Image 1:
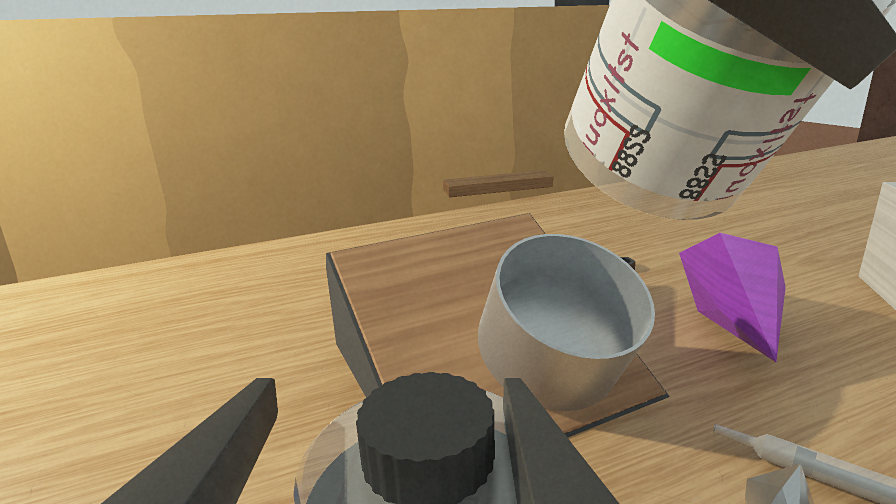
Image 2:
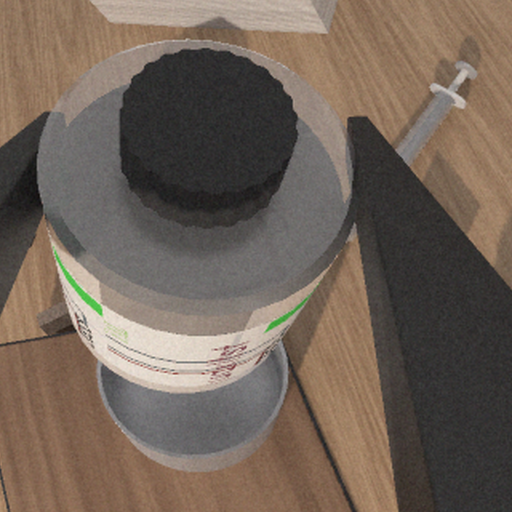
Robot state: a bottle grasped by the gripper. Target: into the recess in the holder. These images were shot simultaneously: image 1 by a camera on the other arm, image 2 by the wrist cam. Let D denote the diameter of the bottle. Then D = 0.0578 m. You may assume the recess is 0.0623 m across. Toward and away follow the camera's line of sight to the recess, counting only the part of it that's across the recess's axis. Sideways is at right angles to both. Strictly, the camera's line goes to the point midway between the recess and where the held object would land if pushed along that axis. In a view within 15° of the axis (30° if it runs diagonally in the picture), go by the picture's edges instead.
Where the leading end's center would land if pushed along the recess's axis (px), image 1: (583, 289)
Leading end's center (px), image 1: (650, 155)
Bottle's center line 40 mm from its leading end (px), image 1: (715, 41)
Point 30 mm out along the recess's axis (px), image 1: (601, 236)
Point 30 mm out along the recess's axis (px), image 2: (187, 342)
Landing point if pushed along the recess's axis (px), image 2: (190, 359)
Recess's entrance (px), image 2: (192, 368)
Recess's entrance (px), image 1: (575, 289)

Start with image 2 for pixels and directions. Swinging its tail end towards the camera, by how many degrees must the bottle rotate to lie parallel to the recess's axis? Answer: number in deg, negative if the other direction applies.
-3

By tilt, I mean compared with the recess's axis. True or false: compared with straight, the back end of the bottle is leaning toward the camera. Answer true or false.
true
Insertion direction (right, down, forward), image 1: [-0.15, 0.70, 0.70]
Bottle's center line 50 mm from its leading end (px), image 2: (194, 198)

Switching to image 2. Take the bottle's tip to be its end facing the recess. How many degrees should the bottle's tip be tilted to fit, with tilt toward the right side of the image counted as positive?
6°

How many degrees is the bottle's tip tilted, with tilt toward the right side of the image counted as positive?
-6°
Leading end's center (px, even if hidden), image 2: (178, 287)

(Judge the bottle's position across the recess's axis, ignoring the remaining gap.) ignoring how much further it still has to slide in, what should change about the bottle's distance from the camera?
make it closer

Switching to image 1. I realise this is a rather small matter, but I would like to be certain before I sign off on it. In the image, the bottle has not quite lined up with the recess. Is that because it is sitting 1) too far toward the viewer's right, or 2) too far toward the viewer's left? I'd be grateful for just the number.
1

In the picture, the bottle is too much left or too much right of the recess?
Too much right
